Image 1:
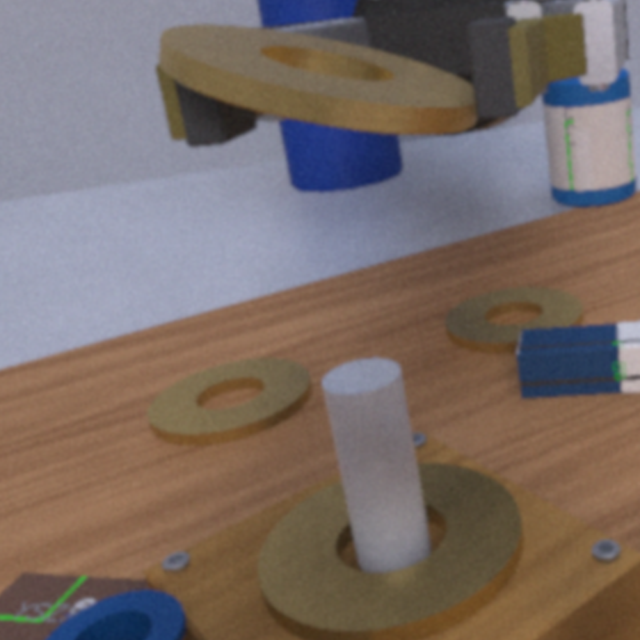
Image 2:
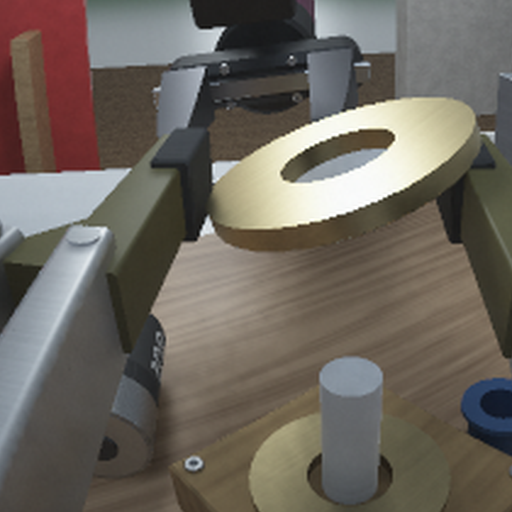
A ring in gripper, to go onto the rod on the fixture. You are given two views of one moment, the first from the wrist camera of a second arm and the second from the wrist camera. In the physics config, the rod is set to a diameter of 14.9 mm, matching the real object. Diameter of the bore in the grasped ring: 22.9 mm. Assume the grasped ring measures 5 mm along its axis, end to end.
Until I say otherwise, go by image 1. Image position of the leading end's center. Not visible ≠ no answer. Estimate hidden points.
[324, 89]

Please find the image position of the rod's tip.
[361, 375]

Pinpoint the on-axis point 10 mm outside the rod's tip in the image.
[352, 327]

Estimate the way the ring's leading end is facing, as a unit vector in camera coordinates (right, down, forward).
[-0.22, 0.91, 0.35]

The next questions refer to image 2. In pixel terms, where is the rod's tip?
[351, 376]

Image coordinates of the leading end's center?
[344, 175]

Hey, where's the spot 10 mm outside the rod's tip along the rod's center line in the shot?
[351, 343]

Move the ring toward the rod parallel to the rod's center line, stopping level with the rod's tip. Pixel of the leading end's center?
[344, 388]

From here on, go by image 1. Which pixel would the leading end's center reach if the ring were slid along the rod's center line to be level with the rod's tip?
[374, 364]

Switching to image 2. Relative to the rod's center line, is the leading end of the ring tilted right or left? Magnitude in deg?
Right, 19 degrees

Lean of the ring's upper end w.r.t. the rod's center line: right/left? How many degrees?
Left, 19 degrees

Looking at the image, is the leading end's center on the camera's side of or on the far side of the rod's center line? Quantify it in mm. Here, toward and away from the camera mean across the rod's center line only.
Camera's side, 4 mm

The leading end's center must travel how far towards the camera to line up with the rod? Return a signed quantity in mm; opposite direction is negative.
-4

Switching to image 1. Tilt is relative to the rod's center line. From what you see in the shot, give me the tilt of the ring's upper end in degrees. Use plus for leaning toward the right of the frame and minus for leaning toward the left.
18°

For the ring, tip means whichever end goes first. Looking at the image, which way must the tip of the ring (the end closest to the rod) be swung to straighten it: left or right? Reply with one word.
right
